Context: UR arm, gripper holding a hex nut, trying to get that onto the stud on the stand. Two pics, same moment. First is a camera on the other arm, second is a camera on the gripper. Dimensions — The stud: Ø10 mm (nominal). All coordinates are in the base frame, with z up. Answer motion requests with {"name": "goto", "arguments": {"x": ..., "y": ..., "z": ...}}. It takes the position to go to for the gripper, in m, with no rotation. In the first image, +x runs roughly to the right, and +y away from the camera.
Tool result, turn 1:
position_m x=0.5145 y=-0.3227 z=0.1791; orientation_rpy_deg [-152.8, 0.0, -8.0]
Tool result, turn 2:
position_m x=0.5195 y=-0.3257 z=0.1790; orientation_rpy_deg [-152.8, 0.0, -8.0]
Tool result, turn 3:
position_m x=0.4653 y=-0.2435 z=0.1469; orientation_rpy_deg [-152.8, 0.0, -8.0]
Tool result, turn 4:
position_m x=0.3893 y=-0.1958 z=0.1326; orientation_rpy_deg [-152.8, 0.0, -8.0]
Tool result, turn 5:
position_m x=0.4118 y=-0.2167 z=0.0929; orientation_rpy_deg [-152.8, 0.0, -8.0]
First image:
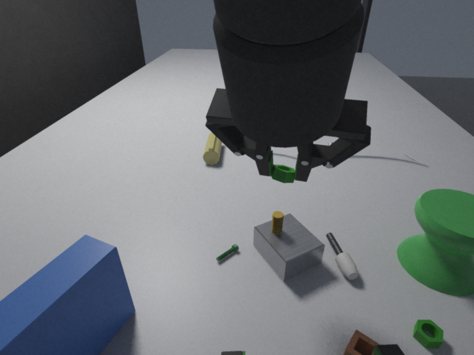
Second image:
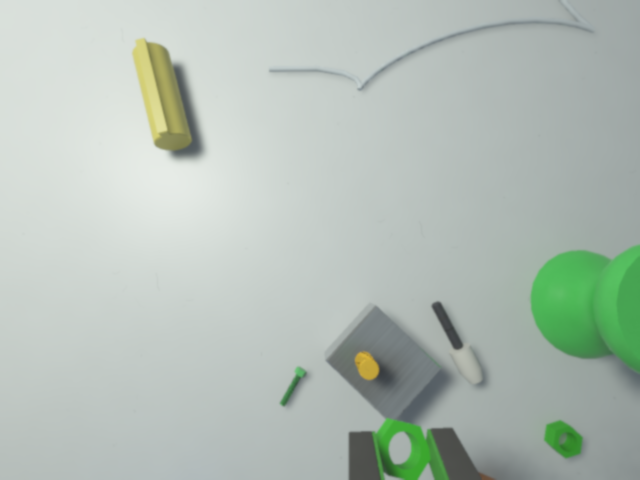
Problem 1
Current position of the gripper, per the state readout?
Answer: x=0.4118 y=-0.2167 z=0.0929
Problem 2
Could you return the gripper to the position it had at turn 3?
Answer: {"name": "goto", "arguments": {"x": 0.4653, "y": -0.2435, "z": 0.1469}}
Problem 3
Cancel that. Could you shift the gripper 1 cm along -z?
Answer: {"name": "goto", "arguments": {"x": 0.4118, "y": -0.2167, "z": 0.0829}}
